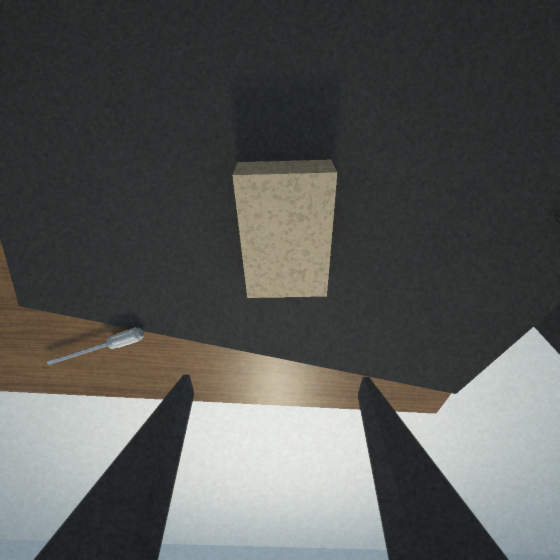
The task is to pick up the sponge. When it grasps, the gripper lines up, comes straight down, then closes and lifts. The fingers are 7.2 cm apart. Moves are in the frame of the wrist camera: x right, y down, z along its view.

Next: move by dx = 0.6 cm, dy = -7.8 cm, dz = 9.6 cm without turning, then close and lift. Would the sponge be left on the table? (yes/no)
no

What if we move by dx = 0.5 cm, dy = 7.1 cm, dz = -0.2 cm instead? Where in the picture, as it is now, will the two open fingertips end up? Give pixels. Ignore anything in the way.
[203, 552] and [373, 554]

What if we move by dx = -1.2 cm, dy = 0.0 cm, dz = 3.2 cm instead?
[187, 362] and [321, 364]

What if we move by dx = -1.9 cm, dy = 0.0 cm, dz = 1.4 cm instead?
[160, 373] and [312, 375]
